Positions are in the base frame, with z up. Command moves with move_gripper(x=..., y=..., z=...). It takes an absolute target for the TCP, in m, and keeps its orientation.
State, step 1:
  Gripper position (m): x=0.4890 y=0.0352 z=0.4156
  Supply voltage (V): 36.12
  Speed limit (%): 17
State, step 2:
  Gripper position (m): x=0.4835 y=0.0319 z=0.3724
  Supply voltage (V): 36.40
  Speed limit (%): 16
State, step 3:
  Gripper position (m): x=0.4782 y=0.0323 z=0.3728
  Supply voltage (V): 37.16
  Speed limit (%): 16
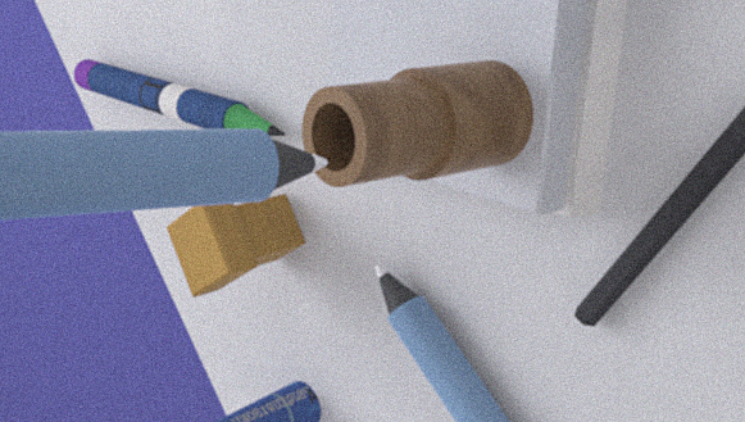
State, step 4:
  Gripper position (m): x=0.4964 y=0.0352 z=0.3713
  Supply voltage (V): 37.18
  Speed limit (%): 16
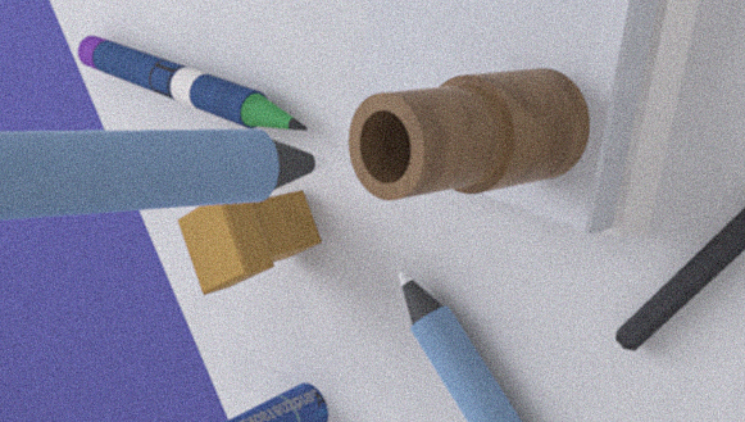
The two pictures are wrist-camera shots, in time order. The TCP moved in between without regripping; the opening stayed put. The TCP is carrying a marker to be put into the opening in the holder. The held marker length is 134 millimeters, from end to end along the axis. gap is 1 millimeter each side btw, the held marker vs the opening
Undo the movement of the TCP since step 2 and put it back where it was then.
move_gripper(x=0.4835, y=0.0319, z=0.3724)

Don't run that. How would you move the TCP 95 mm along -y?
move_gripper(x=0.4964, y=-0.0598, z=0.3713)
